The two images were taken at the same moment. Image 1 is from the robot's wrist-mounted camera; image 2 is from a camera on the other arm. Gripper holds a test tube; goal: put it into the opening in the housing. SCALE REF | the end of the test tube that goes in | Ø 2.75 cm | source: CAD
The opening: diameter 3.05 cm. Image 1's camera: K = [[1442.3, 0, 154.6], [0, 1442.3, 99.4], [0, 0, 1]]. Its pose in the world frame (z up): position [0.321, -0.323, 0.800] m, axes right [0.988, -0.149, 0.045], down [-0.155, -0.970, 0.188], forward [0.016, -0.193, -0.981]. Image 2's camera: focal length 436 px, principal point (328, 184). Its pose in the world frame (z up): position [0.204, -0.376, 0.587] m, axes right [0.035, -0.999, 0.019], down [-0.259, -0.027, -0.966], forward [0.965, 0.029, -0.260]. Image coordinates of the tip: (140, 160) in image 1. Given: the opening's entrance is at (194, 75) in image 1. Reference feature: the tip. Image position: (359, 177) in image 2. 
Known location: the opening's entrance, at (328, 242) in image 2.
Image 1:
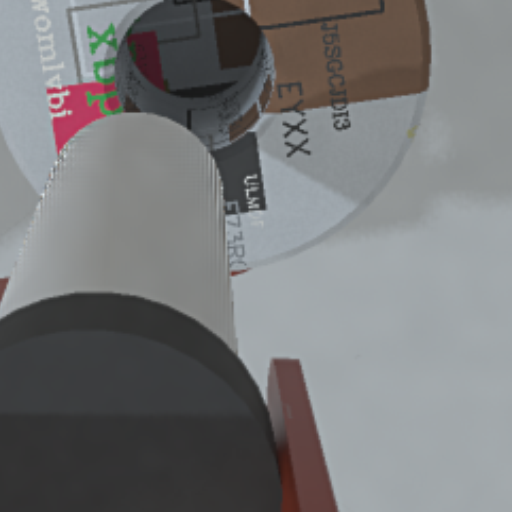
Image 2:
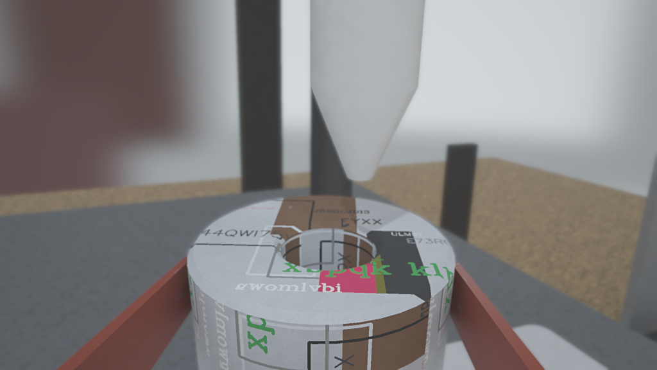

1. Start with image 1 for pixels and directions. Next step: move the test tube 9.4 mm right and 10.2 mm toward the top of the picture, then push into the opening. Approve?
Yes. It's already straight, so go ahead.
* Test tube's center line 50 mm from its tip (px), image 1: (128, 247)
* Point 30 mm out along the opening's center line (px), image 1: (195, 107)
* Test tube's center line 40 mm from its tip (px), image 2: (366, 20)
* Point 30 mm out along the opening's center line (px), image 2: (329, 150)
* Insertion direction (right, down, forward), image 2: [-0.01, 0.95, 0.32]
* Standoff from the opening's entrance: 25.5 mm
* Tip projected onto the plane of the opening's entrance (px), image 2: (356, 260)
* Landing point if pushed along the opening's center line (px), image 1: (144, 128)

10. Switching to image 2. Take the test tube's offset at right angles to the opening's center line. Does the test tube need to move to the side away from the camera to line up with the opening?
Yes

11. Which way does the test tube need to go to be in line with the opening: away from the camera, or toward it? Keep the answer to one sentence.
It needs to go away from the camera.
